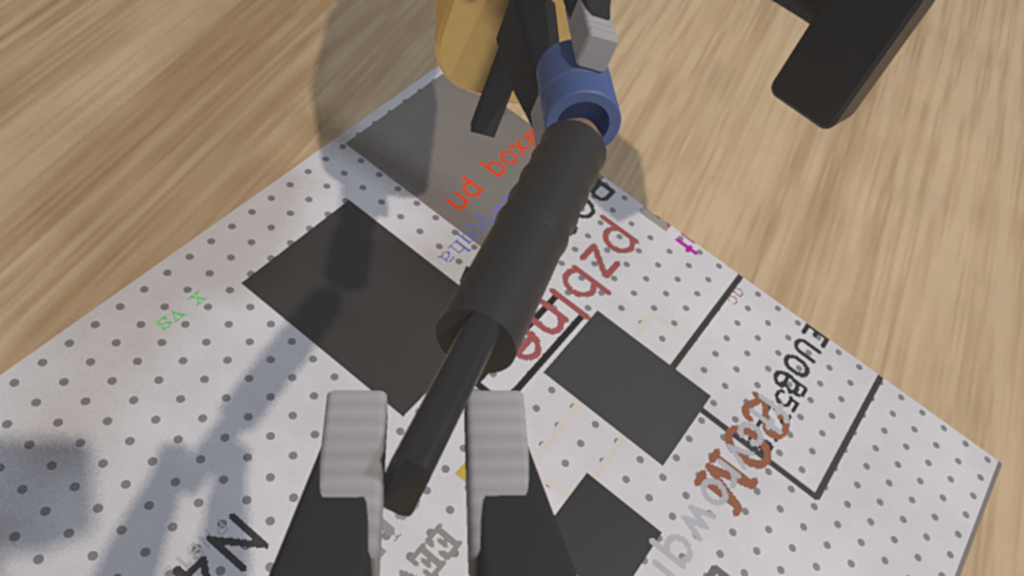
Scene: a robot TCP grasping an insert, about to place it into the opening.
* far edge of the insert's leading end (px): [583, 148]

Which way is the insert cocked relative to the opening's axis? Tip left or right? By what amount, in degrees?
right, 20°
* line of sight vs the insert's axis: 33°
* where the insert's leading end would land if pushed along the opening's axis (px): [576, 109]
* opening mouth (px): [583, 124]

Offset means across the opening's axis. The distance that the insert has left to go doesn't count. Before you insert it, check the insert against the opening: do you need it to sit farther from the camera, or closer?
Farther

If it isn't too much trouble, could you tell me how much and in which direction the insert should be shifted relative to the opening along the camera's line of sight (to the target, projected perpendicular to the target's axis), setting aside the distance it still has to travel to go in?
4.4 mm away from the camera
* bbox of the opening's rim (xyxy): [556, 101, 609, 146]
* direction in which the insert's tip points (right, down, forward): [0.31, -0.62, 0.72]
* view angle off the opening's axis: 35°
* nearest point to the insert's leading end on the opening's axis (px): [588, 149]
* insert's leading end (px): [581, 133]

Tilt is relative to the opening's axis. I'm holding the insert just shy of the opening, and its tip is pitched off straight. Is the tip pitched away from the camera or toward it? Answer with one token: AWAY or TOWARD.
AWAY

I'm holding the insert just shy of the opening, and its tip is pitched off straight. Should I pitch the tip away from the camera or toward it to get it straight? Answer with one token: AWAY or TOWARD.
TOWARD
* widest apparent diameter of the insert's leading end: 34 px
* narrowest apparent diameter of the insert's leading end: 29 px
